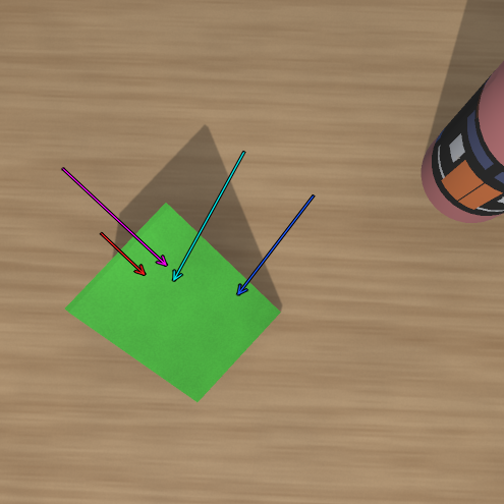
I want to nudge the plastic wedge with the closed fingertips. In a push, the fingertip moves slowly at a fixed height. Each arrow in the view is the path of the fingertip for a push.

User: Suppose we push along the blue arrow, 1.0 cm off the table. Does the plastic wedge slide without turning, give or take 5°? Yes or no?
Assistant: No
